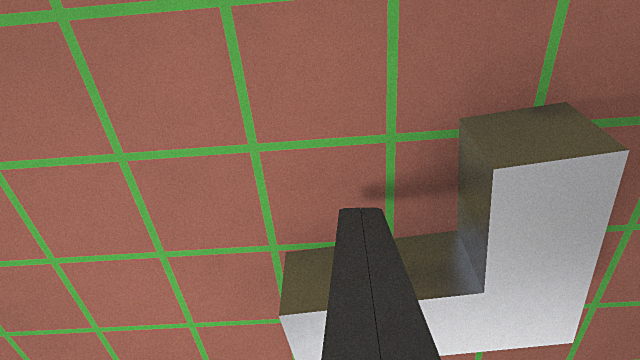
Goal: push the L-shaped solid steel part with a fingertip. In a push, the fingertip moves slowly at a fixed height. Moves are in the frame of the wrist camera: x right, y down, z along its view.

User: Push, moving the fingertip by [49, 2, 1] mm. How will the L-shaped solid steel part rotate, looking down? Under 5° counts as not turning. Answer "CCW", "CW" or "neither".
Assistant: CW

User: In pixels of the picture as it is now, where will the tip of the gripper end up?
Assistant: [516, 218]

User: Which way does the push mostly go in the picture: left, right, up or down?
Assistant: right

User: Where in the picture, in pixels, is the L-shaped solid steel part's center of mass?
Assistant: [450, 267]

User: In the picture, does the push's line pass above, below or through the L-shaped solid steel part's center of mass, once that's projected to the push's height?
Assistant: Above it
